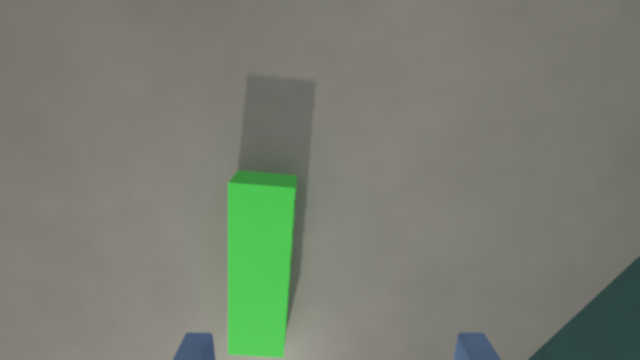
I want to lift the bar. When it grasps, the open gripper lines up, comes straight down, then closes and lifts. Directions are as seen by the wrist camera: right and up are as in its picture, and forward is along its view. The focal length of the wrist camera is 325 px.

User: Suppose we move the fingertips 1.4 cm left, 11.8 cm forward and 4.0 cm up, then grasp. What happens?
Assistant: A finger hits the bar on the way in.
